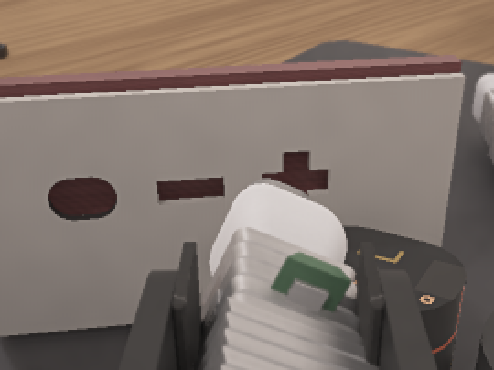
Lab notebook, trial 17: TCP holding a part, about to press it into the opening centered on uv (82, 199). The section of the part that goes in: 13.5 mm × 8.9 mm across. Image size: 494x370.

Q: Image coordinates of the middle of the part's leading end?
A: [277, 204]

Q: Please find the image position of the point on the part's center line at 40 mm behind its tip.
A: [277, 339]

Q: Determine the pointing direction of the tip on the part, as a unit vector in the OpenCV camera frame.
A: [0.00, -0.57, 0.82]

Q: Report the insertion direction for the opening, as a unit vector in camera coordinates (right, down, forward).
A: [-0.16, -0.56, 0.81]

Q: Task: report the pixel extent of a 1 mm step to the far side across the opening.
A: 4.2

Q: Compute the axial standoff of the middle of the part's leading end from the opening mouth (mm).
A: 30 mm

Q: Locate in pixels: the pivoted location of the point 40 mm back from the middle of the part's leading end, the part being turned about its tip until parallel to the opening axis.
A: [323, 336]

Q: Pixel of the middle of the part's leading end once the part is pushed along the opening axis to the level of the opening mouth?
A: [255, 140]

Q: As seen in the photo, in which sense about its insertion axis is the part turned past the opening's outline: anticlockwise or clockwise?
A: clockwise

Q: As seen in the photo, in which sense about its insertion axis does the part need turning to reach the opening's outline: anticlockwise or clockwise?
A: anticlockwise

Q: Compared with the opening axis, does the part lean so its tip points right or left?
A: right

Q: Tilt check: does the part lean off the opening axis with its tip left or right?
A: right

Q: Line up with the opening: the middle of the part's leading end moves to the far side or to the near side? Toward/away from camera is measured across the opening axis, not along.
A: far side

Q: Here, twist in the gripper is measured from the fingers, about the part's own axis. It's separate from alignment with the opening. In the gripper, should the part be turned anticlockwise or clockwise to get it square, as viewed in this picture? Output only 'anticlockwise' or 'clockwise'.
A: anticlockwise

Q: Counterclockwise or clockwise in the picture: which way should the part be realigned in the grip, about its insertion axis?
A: counterclockwise
